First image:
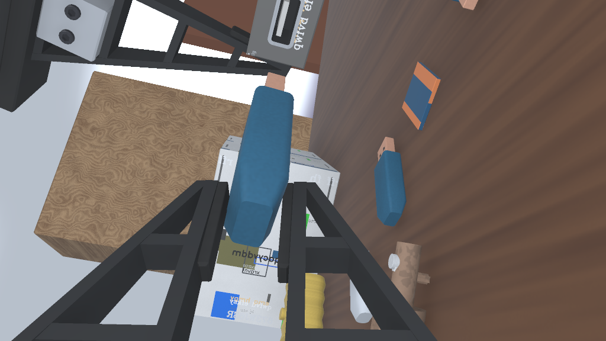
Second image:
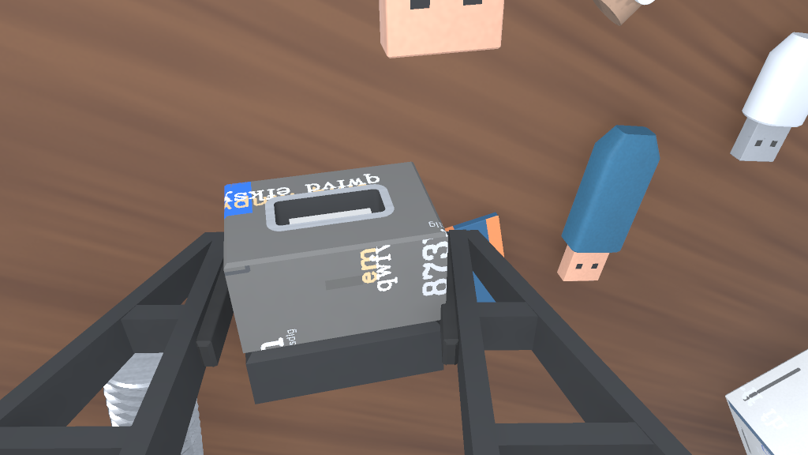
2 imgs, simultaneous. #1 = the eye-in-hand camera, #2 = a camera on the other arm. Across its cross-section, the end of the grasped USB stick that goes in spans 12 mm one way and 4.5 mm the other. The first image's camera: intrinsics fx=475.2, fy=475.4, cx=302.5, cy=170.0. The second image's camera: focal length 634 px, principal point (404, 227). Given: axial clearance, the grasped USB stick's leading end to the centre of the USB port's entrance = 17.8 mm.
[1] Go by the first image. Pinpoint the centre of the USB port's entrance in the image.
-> (285, 21)
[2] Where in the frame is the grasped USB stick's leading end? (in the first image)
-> (271, 95)
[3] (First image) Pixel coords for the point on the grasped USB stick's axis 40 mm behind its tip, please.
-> (256, 194)
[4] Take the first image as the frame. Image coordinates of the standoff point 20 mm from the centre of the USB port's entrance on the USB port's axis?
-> (281, 49)
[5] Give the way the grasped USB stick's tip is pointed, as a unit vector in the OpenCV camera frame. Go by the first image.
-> [0.02, -0.59, 0.81]
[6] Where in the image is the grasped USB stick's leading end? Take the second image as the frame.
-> (439, 46)
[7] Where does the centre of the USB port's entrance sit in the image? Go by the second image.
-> (329, 206)
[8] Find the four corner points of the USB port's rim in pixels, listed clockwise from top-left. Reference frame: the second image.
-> (273, 202), (378, 188), (386, 211), (276, 226)
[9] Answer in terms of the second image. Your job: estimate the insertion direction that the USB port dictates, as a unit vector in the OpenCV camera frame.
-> [0.01, 0.81, 0.58]
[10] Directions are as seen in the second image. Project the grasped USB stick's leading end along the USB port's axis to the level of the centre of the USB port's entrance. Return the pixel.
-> (437, 190)
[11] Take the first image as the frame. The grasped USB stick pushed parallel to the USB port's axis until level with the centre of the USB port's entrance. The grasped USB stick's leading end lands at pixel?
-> (275, 66)
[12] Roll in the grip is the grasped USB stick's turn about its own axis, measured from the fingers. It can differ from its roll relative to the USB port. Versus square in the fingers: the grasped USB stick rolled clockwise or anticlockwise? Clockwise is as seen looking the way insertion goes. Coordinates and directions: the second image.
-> Clockwise
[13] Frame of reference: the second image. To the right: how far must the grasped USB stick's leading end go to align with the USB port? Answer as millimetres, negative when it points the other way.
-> -13.0
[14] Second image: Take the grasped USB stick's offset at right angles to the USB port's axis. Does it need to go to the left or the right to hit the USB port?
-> left
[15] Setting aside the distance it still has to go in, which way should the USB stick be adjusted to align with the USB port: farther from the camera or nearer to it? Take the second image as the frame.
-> Nearer
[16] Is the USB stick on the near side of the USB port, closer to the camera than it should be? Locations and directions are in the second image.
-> No
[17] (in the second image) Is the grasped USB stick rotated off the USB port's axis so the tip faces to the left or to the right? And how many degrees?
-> 0 degrees
